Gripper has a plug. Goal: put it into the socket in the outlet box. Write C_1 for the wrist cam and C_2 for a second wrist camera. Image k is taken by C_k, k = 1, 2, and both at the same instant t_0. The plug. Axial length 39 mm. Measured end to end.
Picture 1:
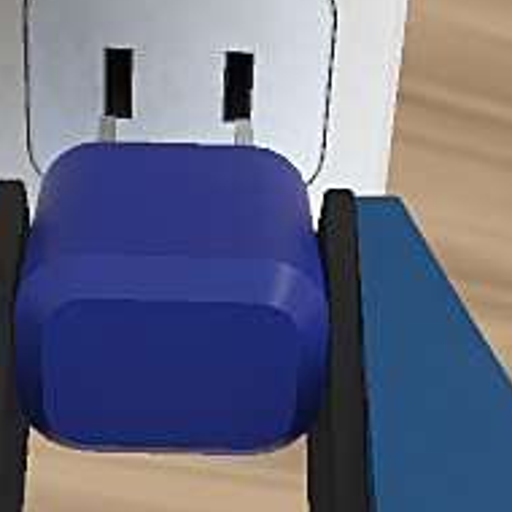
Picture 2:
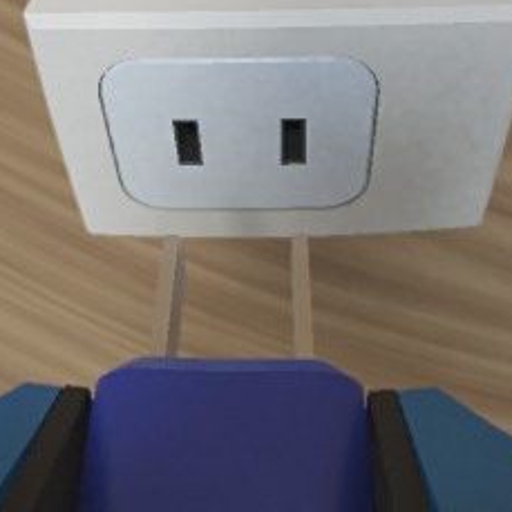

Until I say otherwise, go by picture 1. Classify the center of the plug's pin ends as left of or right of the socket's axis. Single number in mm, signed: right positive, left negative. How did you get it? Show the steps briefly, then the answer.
Tip at (175, 147), socket at (178, 85)
Gap along the axis ≈ 16.1 mm
Pushed straight in, it lands at (177, 85)
Its miss has a component of 0.9 px left
Scale that way ≈ 9.46 px/mm
Offset = 0.9 / 9.46 = 0.1 mm
Final answer: -0.1

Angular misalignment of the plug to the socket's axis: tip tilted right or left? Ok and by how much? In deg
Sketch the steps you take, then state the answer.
Tip at (175, 147)
30 mm back along its center line: (171, 308)
If it were straight, that would be at (170, 308)
The difference has a component of 0.9 px right
At about 13.14 px/mm, that's 0.9 / 13.14 = 0.1 mm
Its tail end leans asin(0.1 / 30) = 0° that way
Final answer: 0°

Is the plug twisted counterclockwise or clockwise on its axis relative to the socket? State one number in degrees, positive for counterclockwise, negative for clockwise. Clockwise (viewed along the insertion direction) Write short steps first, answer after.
Across its tip, its midline runs from (100, 145) to (249, 149)
Matched to the socket, that would run from (100, 145) to (249, 149)
So it's rolled about 0°
Final answer: 0
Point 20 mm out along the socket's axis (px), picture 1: (175, 164)
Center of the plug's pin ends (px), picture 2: (237, 250)
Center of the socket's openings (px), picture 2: (240, 143)
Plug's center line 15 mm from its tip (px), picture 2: (232, 380)
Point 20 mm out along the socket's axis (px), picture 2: (235, 282)
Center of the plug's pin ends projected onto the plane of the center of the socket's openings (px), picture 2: (241, 143)

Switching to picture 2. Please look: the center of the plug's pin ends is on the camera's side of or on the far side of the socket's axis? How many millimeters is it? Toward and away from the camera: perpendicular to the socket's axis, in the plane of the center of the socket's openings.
0.0 mm
